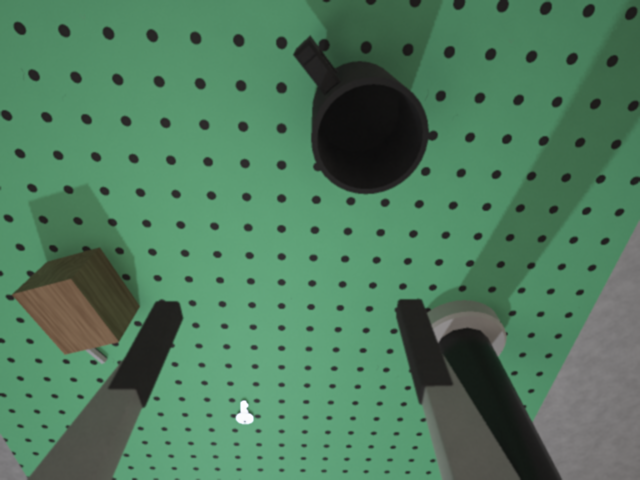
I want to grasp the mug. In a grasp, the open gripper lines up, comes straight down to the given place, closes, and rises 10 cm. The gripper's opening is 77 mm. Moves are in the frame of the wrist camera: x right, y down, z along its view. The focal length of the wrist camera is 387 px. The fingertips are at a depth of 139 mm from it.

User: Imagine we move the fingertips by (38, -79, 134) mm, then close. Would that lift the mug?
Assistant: No.

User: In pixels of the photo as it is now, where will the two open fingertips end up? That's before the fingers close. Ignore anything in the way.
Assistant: (304, 163) and (413, 163)
